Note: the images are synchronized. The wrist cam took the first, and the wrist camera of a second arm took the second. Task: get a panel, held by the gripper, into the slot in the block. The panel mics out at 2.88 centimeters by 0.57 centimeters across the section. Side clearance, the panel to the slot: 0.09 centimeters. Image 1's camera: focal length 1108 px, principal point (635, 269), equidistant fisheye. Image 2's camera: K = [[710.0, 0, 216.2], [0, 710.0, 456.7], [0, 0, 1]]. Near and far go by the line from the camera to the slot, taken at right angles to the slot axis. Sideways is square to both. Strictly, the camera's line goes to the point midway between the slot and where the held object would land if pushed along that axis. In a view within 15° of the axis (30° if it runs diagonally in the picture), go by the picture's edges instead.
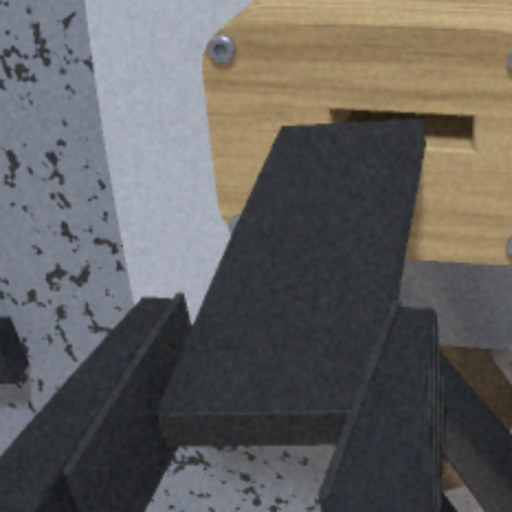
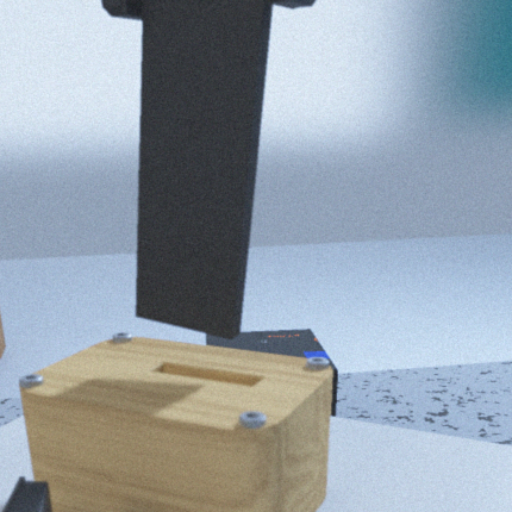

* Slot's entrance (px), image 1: (400, 130)
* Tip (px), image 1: (353, 135)
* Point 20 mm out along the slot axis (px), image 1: (377, 171)
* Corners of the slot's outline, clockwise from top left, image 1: (329, 110), (472, 117), (473, 150), (331, 143)
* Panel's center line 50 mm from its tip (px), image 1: (311, 267)
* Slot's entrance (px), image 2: (204, 373)
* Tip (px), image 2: (187, 325)
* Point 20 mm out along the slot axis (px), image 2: (202, 298)
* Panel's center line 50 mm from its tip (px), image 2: (199, 120)
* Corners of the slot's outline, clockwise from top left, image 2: (148, 370), (163, 362), (263, 376), (251, 386)
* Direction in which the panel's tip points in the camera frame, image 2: [-0.08, 0.86, 0.50]
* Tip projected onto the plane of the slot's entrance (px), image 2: (188, 366)
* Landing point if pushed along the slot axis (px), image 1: (367, 112)
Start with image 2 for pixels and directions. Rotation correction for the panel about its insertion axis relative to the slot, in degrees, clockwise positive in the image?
+3
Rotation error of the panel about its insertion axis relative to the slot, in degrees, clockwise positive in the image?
-3
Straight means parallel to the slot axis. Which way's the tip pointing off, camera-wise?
Away from the camera.
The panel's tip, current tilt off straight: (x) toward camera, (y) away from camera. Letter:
y
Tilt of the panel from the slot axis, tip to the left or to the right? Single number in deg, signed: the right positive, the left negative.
-6
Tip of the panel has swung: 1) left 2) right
1
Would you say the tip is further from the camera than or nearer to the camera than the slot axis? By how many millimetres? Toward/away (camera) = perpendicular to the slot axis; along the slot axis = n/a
Further, 6 mm
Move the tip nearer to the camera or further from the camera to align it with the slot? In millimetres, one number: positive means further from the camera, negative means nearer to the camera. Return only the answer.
-6
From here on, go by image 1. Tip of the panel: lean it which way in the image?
Right
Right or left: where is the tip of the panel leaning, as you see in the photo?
left
